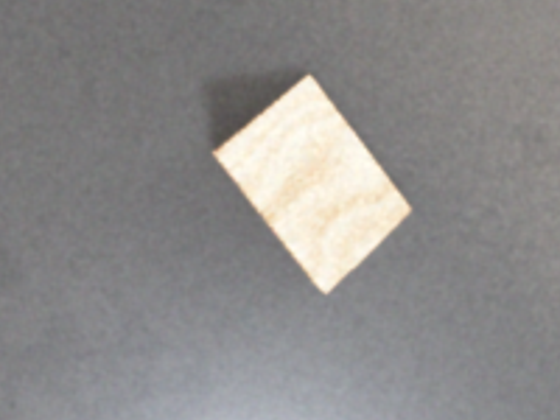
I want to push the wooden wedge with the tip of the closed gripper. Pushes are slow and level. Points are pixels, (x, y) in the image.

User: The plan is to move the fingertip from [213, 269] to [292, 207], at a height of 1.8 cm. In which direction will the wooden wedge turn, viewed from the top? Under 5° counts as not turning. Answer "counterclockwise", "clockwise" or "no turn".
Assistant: no turn
